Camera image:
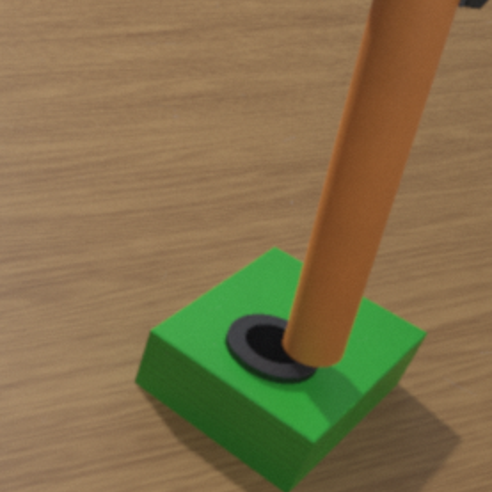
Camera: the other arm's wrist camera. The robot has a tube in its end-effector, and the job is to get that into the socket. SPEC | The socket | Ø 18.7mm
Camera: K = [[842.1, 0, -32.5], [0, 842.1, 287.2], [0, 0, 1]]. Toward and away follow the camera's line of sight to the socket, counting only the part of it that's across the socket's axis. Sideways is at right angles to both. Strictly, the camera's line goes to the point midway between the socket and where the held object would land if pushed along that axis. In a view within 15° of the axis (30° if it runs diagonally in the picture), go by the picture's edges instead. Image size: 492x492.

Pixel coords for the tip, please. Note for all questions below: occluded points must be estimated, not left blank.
[313, 346]

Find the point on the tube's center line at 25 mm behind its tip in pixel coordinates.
[331, 284]

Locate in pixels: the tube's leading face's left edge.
[284, 337]

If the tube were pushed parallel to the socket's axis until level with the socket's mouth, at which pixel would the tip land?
[308, 355]

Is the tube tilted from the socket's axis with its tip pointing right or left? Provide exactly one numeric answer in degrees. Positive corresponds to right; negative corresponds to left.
6.7

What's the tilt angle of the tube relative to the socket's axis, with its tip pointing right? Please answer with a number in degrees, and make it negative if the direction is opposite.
6.7

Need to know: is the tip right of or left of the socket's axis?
Right

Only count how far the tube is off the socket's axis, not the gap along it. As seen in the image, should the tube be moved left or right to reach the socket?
Left

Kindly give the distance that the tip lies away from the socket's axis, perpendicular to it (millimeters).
11
